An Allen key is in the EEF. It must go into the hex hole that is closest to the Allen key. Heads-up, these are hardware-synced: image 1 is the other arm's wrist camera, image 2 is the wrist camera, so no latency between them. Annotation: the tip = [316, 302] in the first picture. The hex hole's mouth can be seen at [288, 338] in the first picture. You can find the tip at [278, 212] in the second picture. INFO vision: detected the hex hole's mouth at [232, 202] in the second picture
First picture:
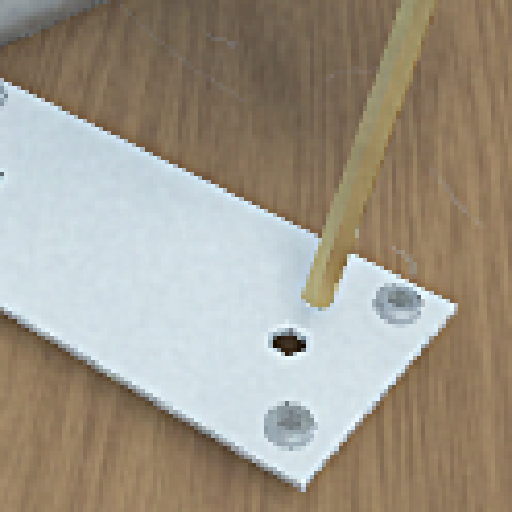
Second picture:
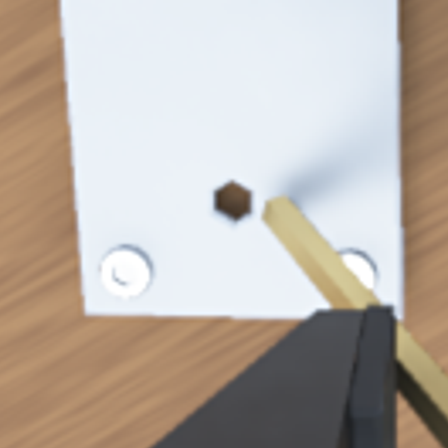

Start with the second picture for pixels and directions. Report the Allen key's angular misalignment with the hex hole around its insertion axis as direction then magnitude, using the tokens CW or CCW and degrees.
CW 18
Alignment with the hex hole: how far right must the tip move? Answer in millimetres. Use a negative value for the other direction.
-5.5
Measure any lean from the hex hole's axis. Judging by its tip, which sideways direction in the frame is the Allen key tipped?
Left
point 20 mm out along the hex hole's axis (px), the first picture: [300, 222]
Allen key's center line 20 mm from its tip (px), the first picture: [364, 161]
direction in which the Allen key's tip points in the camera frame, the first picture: [-0.24, 0.90, 0.36]
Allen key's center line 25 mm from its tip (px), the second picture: [337, 282]
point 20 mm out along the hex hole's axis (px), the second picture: [191, 256]
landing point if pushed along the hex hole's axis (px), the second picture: [282, 206]
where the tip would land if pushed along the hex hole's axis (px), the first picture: [314, 314]
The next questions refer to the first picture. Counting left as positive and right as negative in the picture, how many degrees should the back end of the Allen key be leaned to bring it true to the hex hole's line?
11°
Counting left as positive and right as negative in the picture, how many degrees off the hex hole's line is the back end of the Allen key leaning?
-11°
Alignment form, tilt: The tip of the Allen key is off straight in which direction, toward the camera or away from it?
The tip is off straight by 20° toward the camera.
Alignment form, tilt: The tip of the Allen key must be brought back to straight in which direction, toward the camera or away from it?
The tip must be brought back 20° away from the camera.
